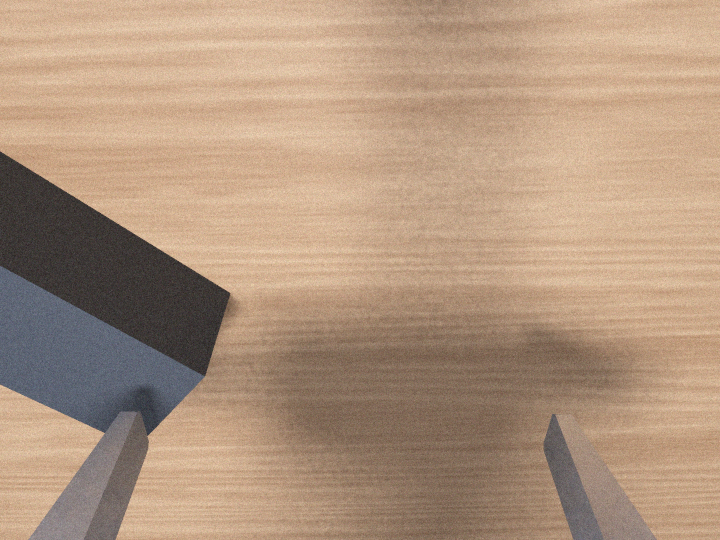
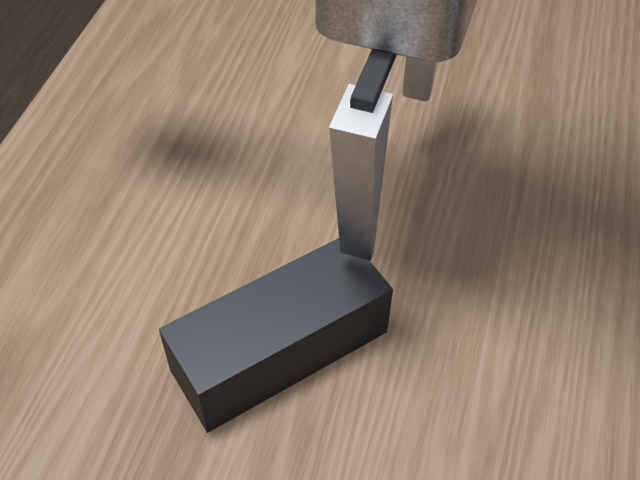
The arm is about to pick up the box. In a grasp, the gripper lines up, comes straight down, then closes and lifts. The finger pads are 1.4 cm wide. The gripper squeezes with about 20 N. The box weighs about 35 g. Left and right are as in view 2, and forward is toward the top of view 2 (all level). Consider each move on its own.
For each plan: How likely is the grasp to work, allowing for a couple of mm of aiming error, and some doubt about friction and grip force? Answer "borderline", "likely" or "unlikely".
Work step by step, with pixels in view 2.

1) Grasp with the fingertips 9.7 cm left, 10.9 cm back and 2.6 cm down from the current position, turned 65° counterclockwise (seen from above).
Open fingertips: (98, 323) and (259, 475)
Their height above the table: 2.0 cm
Way in: clear.
The fingers overlap it by 1.8 cm from their tips.
They meet a corner or a slope.
That's too steep for friction to hold.
Answer: unlikely

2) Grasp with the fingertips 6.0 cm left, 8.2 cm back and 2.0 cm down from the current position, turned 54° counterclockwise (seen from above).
Open fingertips: (199, 256) and (330, 421)
Their height above the table: 2.6 cm
Way in: clear.
The fingers overlap it by 1.1 cm from their tips.
Width at the pads: 3.8 cm
Once gripped, the pads press on it head-on.
Weight: about 35 g
Center of mass: (279, 330), 1.0 cm horizontally from the middle of where it's gripped
The pads can hold that.
Answer: likely

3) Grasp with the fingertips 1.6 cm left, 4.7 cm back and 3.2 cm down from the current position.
Open fingertips: (322, 378) and (385, 206)
Their height above the table: 1.4 cm
Way in: clear.
The fingers overlap it by 2.3 cm from their tips.
They meet a corner or a slope.
That's too steep for friction to hold.
Answer: unlikely
